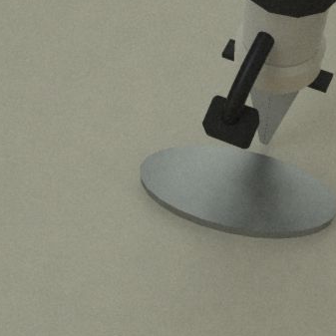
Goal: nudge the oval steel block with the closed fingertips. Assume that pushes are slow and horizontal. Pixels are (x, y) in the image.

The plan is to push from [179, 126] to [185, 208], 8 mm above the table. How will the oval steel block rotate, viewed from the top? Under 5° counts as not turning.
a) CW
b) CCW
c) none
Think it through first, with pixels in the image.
In the image, it goes mostly down.
The center of mass is at [236, 190].
The push's line passes left of the center of mass.
Pushing down, left of the center of mass, turns it counterclockwise.
Answer: b
